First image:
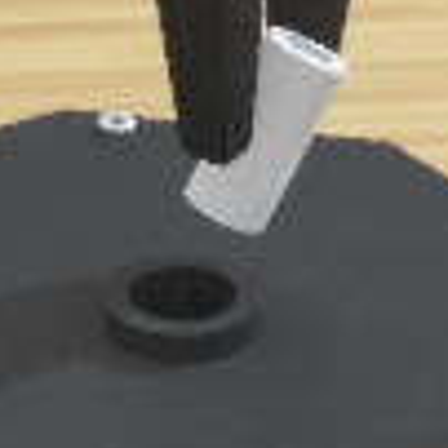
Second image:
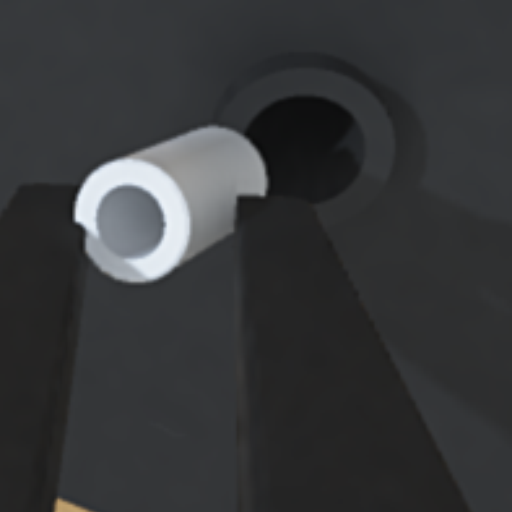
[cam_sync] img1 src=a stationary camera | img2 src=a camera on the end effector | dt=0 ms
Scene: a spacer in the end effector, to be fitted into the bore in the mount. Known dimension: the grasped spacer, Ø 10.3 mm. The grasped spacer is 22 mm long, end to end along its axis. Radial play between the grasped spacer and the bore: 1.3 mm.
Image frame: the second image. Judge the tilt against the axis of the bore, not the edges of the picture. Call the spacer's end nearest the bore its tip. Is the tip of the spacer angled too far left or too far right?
Too far right
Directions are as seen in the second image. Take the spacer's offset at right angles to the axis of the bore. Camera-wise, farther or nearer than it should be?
Nearer
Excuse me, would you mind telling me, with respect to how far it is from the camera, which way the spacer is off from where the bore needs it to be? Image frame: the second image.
Too near the camera
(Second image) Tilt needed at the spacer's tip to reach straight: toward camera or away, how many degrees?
Toward, 21°
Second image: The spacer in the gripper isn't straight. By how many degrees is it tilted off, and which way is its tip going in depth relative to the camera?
21°, tip away from the camera
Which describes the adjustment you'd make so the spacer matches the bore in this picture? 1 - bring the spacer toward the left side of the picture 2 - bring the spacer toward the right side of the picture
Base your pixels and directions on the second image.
2
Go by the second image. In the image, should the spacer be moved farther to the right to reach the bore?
Yes
